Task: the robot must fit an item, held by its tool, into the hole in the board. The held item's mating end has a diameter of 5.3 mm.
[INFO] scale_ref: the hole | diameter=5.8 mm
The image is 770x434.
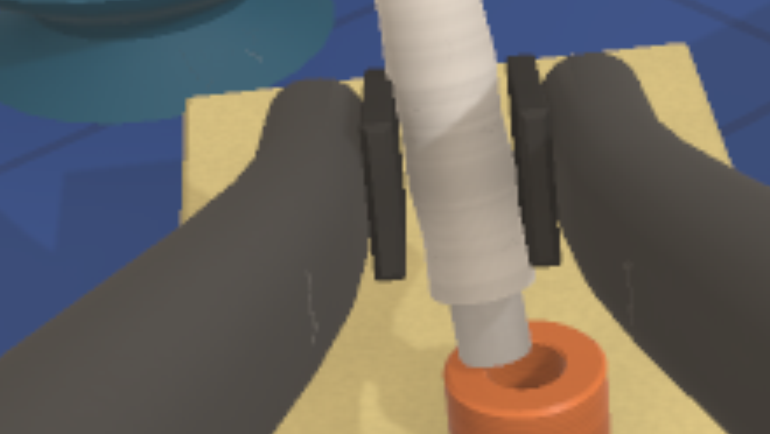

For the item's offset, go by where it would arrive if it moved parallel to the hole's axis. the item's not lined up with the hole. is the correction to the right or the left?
to the right

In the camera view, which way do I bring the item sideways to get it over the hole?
To the right

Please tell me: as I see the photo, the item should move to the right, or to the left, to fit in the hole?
To the right

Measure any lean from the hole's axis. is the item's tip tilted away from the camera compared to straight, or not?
no

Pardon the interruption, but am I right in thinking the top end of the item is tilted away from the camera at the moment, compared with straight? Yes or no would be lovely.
Yes

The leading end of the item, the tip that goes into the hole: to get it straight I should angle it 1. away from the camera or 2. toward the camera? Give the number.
1

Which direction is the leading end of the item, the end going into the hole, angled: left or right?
right
